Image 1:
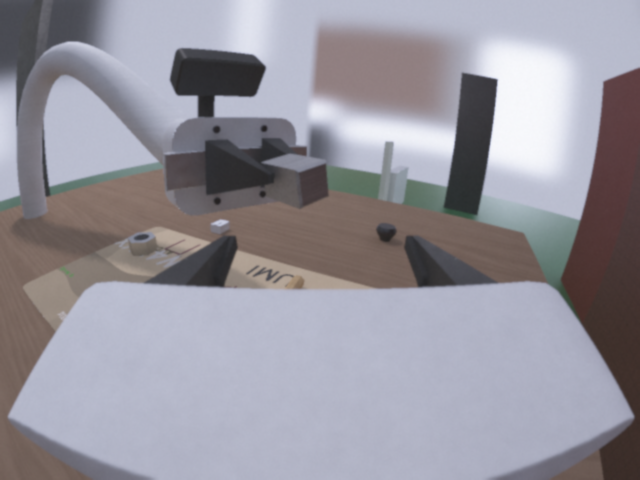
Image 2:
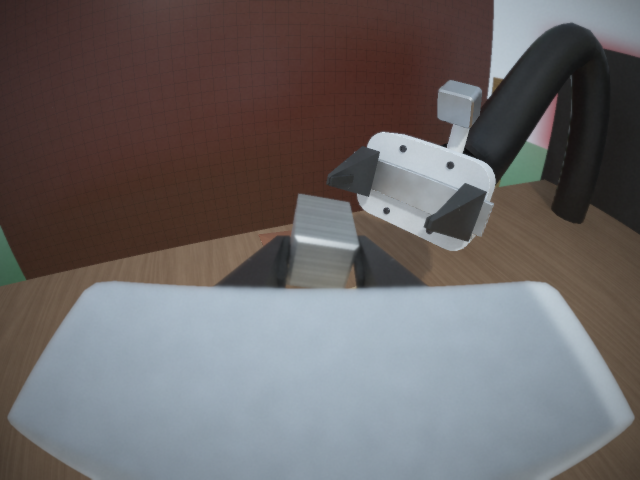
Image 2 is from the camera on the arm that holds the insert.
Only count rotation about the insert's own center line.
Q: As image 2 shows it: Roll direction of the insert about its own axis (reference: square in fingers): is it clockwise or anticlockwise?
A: Clockwise

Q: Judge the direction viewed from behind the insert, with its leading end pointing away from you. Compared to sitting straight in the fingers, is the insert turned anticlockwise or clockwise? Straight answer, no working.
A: Clockwise
